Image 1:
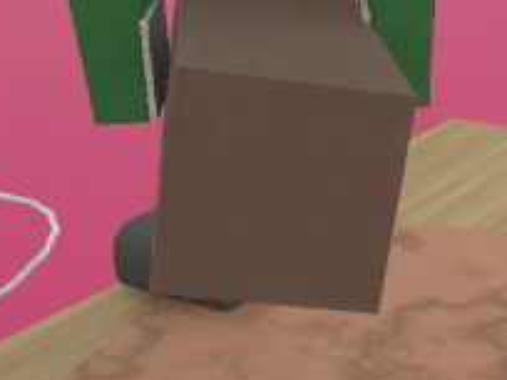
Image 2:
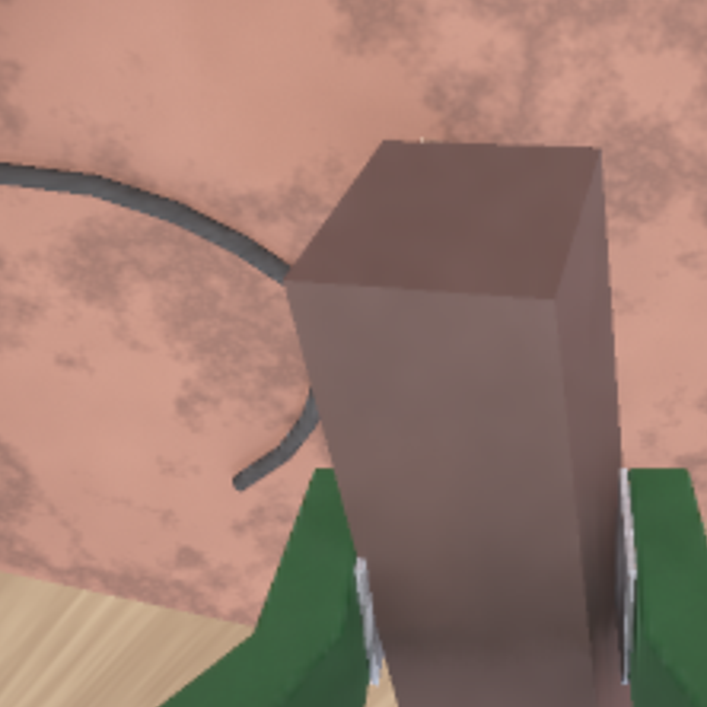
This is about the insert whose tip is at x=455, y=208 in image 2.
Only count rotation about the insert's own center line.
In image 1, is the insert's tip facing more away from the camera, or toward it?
toward

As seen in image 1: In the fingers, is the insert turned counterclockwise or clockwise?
clockwise

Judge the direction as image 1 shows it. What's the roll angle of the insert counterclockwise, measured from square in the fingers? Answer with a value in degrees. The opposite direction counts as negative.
-12

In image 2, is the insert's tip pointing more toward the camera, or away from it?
toward

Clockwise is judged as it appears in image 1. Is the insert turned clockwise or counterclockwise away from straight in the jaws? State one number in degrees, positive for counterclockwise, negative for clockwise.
-12
